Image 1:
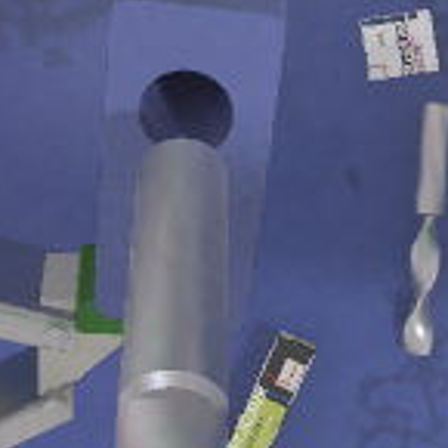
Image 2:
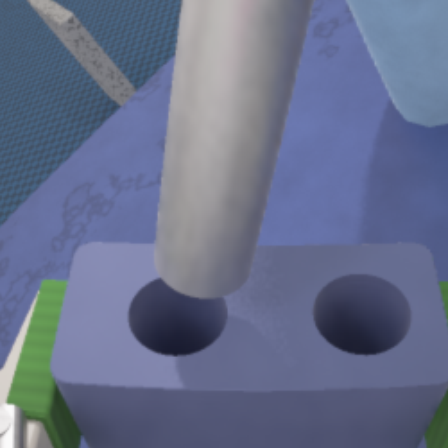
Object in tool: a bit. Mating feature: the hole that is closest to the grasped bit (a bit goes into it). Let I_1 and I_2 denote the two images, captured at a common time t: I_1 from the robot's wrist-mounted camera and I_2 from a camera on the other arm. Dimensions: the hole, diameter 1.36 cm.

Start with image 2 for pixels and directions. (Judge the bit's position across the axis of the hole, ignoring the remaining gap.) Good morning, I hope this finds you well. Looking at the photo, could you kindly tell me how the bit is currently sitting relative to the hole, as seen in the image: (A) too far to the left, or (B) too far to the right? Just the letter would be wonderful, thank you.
B
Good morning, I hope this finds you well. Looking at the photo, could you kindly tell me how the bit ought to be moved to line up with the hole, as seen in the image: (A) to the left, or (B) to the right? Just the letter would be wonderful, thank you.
A
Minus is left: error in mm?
3.8 mm
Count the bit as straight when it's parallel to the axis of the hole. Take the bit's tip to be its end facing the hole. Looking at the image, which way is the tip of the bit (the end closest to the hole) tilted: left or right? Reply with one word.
left
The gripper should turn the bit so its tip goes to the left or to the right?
So the tip goes to the right.
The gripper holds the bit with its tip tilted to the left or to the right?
The tip is tilted to the left.
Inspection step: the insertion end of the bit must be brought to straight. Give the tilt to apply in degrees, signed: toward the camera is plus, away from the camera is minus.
-3°
